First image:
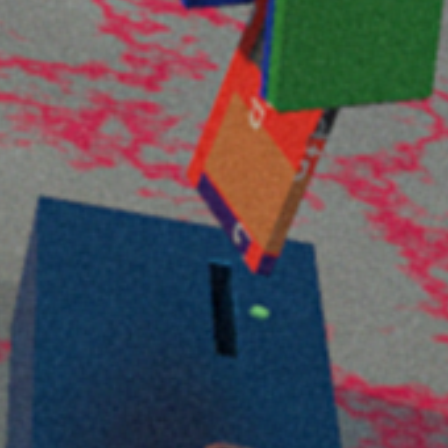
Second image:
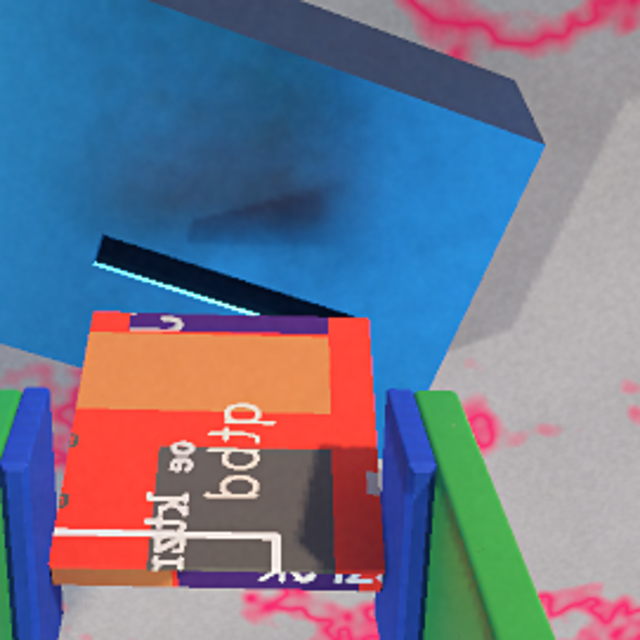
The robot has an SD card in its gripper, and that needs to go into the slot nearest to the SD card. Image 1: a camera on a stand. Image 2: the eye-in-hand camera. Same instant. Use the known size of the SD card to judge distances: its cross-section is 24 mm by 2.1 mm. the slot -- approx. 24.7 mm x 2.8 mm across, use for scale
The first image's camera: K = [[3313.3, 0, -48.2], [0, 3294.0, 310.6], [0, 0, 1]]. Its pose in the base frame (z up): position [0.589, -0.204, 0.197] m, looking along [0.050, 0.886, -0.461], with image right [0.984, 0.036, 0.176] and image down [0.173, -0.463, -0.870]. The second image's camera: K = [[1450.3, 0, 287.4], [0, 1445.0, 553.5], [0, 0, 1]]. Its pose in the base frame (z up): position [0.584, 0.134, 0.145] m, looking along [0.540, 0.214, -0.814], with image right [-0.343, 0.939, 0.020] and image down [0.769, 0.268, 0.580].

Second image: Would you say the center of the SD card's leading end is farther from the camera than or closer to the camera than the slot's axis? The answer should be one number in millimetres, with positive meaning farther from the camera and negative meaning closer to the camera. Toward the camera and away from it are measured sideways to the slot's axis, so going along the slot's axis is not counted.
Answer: -2.0

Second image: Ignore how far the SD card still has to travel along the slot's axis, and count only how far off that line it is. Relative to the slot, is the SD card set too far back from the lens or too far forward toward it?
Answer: Too far forward toward the lens, 2.0 mm.

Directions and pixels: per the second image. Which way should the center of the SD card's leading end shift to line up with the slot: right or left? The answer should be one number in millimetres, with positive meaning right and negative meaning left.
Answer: -0.6

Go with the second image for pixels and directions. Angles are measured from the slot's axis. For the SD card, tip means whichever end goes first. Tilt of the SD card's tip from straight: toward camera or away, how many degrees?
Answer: Toward, 8°

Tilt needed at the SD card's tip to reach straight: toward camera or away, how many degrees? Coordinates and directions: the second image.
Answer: Away, 8°

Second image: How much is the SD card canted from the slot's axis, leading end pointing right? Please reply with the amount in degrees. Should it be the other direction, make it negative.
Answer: 1

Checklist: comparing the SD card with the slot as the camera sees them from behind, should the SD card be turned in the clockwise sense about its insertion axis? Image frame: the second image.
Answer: Yes

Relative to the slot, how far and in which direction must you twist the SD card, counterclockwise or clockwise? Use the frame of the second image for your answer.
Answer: Twist it 19° clockwise.

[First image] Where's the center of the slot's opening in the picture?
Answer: (223, 307)

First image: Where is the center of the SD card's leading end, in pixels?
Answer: (226, 225)

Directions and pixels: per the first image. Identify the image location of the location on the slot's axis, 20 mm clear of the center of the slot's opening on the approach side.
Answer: (259, 160)

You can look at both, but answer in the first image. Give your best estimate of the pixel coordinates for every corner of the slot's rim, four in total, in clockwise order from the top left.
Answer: (208, 259), (231, 263), (239, 358), (215, 354)

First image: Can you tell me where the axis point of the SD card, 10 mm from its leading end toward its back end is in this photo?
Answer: (256, 152)

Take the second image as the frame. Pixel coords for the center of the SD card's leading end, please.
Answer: (231, 323)

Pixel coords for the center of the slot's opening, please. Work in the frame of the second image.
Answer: (225, 290)

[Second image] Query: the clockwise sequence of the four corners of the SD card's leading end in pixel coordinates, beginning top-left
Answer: (93, 310), (368, 316), (367, 336), (94, 330)

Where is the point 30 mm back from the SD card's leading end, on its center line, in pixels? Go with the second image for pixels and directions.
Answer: (218, 560)

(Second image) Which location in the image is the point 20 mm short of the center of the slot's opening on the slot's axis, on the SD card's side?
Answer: (222, 393)

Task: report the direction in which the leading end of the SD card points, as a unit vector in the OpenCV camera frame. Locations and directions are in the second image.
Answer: [0.00, -0.69, 0.72]

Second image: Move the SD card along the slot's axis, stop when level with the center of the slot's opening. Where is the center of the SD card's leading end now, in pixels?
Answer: (232, 271)

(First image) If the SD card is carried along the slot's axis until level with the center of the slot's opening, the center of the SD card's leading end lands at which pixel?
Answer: (206, 304)

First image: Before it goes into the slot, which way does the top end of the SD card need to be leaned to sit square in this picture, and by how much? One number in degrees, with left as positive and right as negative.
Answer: 8°

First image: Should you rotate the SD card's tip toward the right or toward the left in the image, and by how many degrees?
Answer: Toward the right, 8°
